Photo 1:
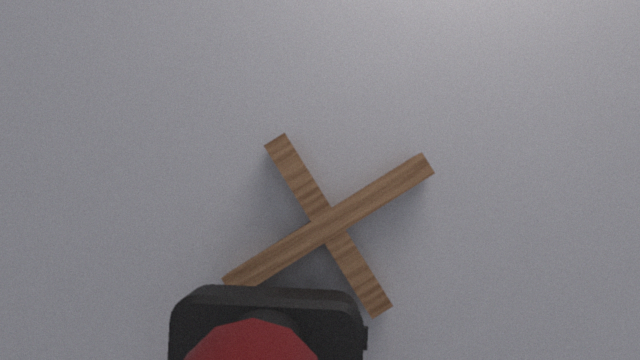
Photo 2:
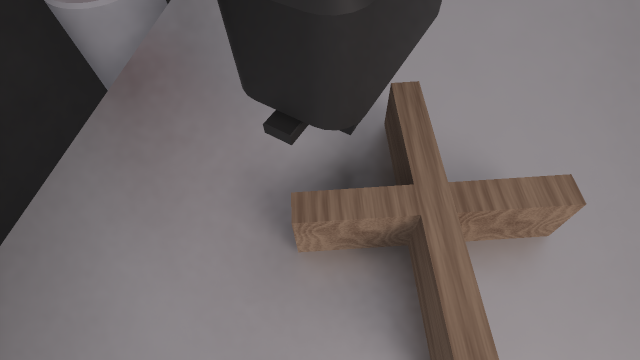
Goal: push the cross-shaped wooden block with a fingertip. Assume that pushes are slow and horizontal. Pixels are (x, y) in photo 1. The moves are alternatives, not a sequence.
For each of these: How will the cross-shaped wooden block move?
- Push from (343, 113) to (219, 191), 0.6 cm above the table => It slides, and turns counterclockwise by about 45° (seen from above).
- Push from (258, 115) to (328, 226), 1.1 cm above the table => It slides along with almost no turn.
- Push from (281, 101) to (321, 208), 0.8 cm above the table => It slides, and turns counterclockwise by about 10° (seen from above).
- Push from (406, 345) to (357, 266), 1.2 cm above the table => It slides along with almost no turn.
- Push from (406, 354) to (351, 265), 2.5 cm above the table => It slides along with almost no turn.
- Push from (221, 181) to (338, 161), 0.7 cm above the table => It slides, and turns clockwise by about 40° (seen from above).
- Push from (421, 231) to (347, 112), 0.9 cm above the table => It slides, and turns counterclockwise by about 50° (seen from above).
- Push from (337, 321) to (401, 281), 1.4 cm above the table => It slides, and turns counterclockwise by about 30° (seen from above).
